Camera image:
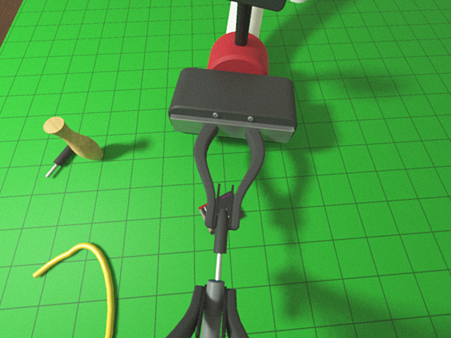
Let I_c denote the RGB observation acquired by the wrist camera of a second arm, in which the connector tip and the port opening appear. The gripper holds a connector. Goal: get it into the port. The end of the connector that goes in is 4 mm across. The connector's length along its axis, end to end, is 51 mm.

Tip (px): (217, 280)
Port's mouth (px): (216, 280)
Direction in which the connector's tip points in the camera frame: [-0.06, 0.89, -0.45]
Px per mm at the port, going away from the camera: 0.3
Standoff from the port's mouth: 0.4 mm
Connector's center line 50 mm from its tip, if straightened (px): (224, 209)
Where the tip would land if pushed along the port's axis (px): (217, 281)
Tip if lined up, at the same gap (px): (216, 280)

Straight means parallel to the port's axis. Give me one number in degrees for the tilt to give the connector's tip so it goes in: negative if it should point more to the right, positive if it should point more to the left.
+1.7°

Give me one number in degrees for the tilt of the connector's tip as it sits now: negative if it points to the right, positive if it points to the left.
-1.7°

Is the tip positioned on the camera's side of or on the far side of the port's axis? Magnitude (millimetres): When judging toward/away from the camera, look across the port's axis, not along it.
Hard to tell from this view: somewhere between 8.0 mm to the camera's side and 7.0 mm to the far side. A closer look or another angle would help.

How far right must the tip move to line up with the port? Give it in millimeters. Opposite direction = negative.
-1.1

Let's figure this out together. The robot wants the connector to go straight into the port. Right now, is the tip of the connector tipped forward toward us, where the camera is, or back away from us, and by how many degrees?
Forward toward us, 7.2 degrees.
